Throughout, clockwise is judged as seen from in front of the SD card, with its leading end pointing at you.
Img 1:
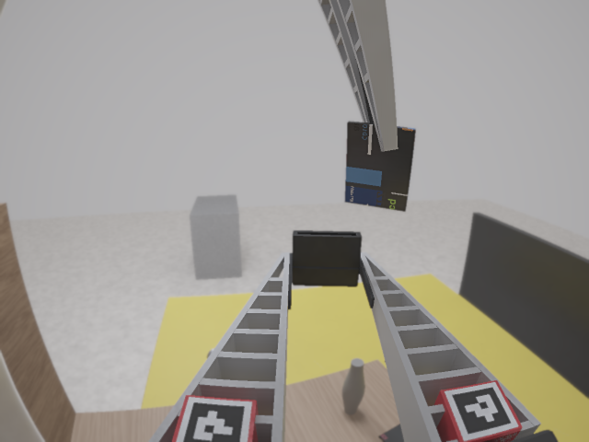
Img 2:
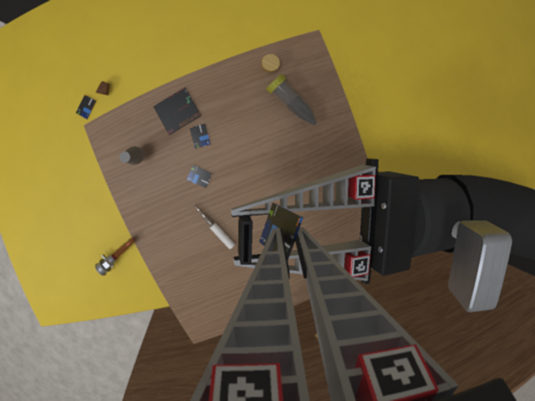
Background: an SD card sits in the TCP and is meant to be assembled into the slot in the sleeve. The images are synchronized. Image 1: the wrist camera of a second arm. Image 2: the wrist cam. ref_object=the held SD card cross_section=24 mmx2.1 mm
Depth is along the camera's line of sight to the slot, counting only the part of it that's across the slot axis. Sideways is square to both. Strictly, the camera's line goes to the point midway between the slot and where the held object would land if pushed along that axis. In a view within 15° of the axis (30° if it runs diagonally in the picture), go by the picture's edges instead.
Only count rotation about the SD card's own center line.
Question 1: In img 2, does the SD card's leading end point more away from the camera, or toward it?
Away
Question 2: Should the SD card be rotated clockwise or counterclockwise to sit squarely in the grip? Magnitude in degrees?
23° clockwise
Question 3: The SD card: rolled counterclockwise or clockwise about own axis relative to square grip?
Counterclockwise
